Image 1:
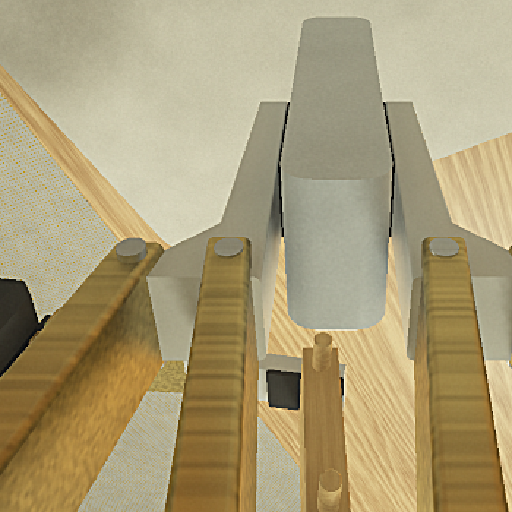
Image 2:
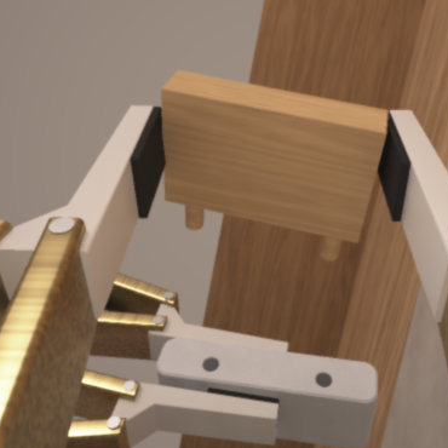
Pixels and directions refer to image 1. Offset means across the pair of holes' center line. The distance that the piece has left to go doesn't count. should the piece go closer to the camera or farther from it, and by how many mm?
farther from the camera, 2.5 mm
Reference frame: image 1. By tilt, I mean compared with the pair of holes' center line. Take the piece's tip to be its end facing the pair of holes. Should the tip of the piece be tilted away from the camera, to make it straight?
Yes
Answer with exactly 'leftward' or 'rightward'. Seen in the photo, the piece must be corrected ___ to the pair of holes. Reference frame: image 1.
rightward
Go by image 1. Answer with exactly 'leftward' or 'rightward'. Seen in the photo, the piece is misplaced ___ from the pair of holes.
leftward
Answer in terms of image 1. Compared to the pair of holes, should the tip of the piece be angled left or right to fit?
Left.
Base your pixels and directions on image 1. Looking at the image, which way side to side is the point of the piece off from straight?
Right
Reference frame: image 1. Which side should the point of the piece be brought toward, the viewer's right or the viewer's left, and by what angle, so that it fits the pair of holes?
The viewer's left, 3°
